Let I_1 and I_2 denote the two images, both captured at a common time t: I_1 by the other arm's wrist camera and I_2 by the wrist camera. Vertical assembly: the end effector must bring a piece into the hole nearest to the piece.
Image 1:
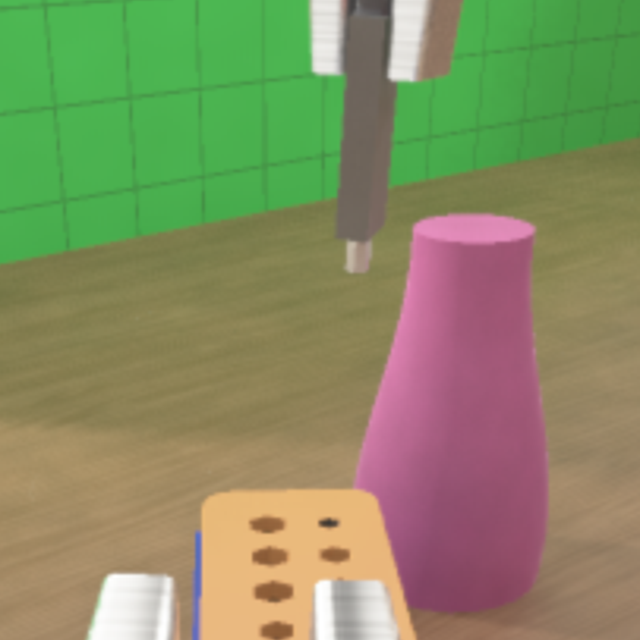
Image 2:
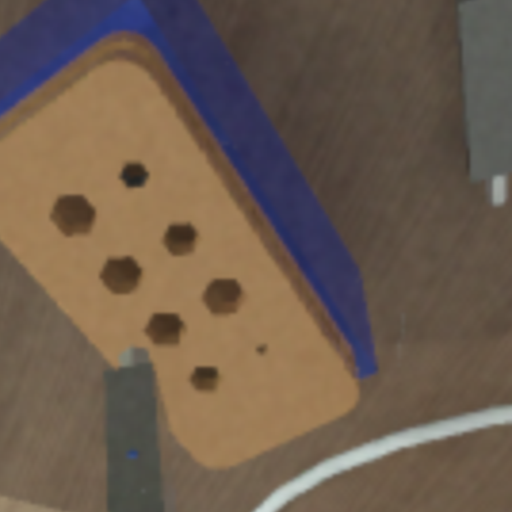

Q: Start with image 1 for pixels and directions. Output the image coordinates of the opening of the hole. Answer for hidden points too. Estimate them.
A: (329, 523)
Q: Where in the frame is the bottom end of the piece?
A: (357, 269)
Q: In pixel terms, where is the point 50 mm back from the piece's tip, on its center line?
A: (376, 25)
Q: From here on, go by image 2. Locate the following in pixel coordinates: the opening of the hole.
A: (134, 175)
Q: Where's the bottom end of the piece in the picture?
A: (135, 357)
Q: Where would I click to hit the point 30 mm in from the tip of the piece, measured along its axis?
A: (143, 506)
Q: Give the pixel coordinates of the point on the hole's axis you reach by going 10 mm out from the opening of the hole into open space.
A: (131, 200)
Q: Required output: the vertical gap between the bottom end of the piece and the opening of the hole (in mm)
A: 63.8 mm
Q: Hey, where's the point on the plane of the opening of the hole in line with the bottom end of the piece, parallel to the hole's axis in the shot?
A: (152, 159)
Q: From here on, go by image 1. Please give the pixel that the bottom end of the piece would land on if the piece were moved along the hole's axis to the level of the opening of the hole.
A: (347, 521)
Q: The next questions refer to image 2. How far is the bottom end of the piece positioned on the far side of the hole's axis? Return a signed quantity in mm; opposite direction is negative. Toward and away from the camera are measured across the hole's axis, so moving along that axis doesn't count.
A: -3.7
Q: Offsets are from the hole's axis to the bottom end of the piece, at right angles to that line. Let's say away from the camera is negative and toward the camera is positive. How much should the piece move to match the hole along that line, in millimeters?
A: -3.7 mm
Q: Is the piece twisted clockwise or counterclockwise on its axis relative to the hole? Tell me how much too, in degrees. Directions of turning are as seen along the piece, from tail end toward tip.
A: Unclear from this view: somewhere between 45 deg clockwise and 10 deg clockwise. A closer look or another angle would help.
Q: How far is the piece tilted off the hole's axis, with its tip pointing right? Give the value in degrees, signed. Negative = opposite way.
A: -6
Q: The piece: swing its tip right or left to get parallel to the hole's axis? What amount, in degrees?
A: Right, 6 deg
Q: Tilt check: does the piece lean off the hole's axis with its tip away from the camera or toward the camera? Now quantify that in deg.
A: Toward, 4 deg
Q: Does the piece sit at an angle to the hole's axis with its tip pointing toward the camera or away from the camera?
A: Toward
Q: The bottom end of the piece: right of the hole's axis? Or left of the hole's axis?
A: Right
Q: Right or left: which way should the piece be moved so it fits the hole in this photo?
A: left
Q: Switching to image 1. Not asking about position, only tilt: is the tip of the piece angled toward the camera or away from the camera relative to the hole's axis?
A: Away
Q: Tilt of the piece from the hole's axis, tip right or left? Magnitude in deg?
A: Left, 2 deg
